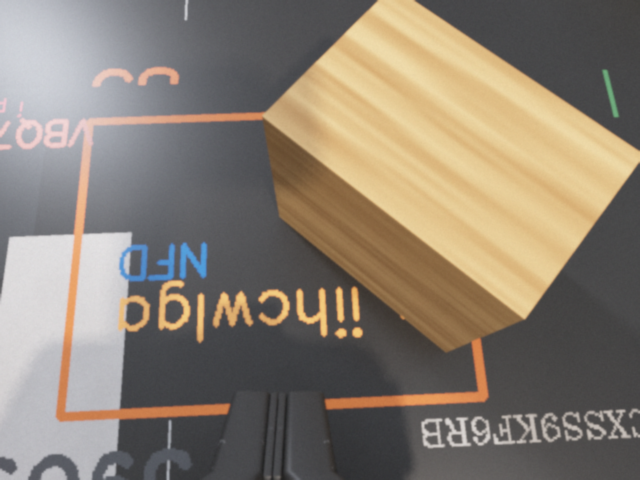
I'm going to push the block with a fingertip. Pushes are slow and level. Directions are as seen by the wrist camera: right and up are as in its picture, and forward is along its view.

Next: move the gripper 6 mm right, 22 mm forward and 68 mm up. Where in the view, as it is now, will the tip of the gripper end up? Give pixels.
(312, 116)

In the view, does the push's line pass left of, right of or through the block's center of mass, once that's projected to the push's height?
Left of it

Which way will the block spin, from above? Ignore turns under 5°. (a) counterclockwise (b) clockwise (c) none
b

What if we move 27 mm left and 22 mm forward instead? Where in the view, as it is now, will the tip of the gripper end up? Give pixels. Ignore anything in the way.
(175, 396)

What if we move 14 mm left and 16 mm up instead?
(212, 350)

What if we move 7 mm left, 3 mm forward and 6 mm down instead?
(248, 453)
